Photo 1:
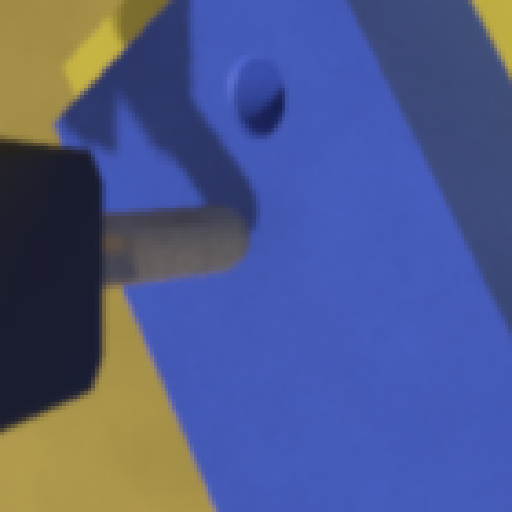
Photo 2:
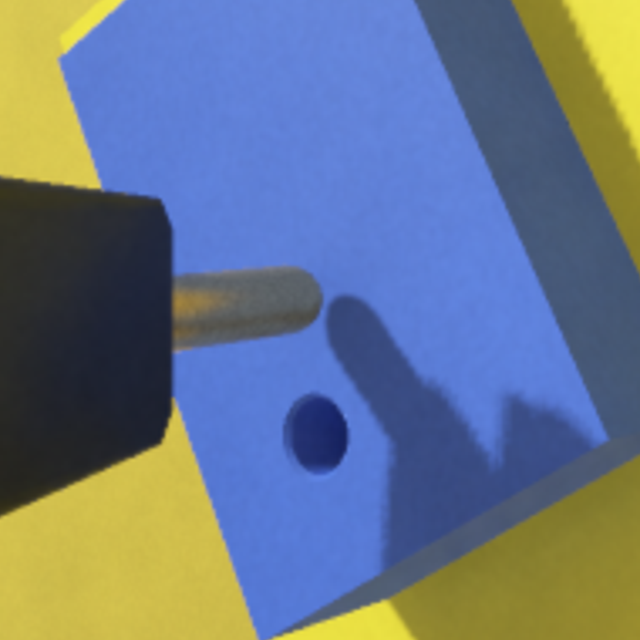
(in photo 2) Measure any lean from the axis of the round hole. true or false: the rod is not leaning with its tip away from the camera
true
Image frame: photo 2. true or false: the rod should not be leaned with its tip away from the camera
false
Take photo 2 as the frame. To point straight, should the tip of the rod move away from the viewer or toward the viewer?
away
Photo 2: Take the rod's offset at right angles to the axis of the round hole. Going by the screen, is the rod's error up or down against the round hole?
The error is up on the screen.
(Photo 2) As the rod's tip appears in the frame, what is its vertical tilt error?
Tip tilted up
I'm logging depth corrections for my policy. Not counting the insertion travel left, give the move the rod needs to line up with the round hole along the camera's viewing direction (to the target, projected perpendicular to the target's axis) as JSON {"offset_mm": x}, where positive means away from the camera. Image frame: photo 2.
{"offset_mm": 2.1}
